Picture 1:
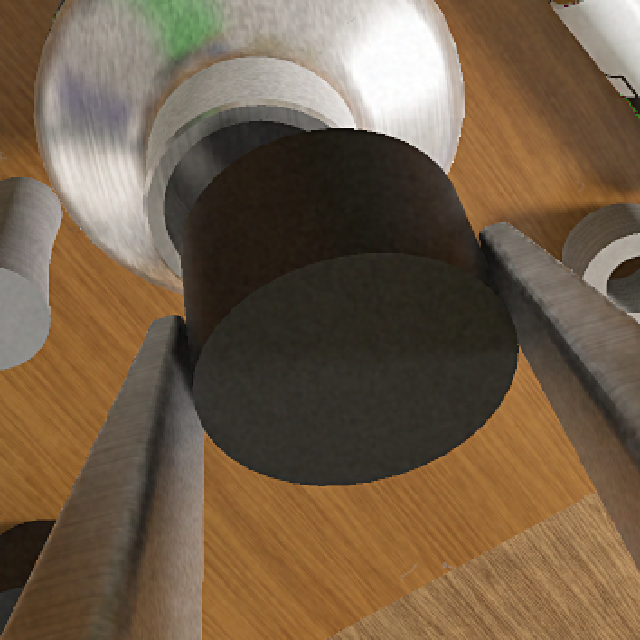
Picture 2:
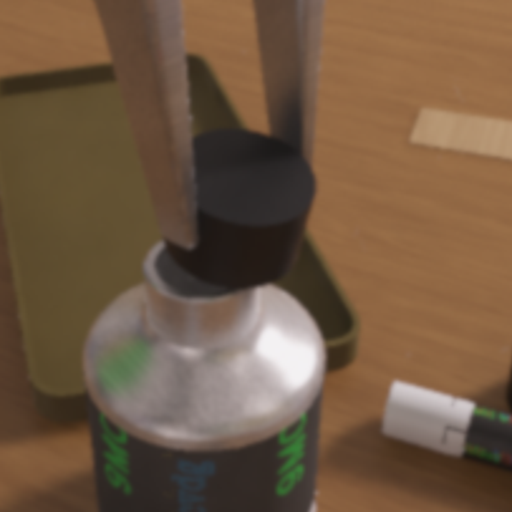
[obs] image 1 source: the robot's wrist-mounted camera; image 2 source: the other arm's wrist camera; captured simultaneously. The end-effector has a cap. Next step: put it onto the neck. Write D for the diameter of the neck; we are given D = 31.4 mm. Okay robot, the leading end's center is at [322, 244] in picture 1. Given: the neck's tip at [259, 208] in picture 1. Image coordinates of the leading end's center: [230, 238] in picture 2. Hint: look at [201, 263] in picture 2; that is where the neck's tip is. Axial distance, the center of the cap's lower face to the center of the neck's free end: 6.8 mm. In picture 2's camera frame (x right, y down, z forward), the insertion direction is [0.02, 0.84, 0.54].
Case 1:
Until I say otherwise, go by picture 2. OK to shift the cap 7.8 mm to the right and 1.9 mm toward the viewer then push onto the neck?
Not yet. That move goes the wrong way. Swing the cap's rear end 9 degrees to the left and 8 degrees away from the viewer, pivoting on its leading end. Shift the cap 7.8 mm to the left and 1.9 mm toward the viewer. Then slide it straight on.
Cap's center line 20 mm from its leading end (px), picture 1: [351, 358]
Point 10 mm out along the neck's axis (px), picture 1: [263, 245]
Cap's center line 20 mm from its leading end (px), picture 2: [242, 183]
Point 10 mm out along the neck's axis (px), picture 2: [201, 233]
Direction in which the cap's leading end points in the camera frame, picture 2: [-0.13, 0.75, 0.65]
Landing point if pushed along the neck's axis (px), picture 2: [230, 258]
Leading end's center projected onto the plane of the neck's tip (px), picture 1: [317, 219]
